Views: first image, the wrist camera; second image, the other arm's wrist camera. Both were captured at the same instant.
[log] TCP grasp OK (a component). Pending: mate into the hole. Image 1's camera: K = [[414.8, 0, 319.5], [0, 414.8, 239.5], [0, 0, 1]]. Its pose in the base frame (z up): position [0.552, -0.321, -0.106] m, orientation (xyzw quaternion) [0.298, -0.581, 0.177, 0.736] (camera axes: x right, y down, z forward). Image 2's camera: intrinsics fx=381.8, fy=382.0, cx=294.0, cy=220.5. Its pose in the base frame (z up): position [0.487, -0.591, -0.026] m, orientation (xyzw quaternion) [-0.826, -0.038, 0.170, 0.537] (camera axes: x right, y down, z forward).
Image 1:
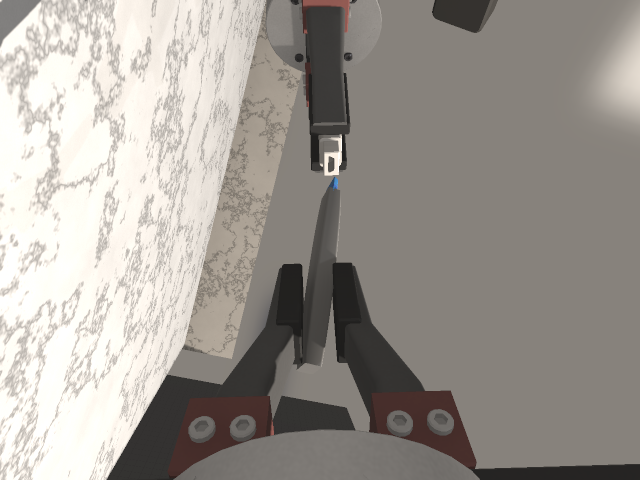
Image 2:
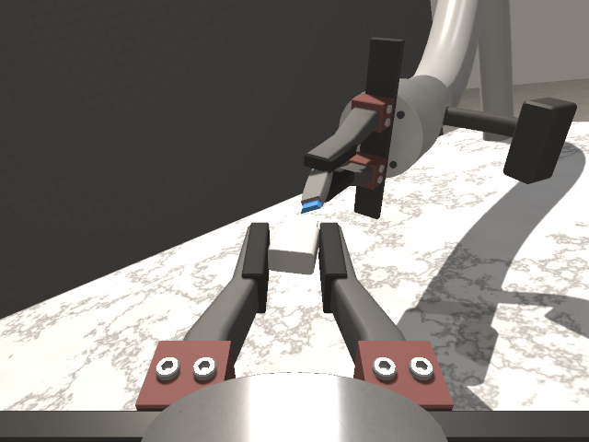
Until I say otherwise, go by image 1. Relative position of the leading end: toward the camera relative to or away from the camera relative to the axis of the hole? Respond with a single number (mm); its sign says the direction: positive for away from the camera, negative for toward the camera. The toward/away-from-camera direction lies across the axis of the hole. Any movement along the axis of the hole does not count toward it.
-1.7
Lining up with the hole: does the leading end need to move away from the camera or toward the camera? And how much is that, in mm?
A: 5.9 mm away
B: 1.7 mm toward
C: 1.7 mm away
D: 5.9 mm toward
C
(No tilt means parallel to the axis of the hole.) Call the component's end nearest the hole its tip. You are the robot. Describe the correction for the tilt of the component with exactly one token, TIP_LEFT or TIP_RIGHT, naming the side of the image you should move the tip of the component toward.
TIP_LEFT
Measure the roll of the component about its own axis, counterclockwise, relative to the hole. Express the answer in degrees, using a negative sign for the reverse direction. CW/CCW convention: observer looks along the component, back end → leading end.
-21
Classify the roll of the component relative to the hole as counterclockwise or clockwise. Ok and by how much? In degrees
21° clockwise
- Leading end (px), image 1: [332, 184]
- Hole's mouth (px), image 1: [331, 164]
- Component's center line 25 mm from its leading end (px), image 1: [326, 234]
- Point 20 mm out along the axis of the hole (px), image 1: [333, 200]
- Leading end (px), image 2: [310, 209]
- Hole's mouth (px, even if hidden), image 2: [301, 225]
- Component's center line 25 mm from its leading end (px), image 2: [316, 189]
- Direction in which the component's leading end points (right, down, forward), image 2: [-0.16, 0.41, -0.90]
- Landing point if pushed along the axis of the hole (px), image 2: [305, 225]
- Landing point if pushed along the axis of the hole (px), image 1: [331, 161]
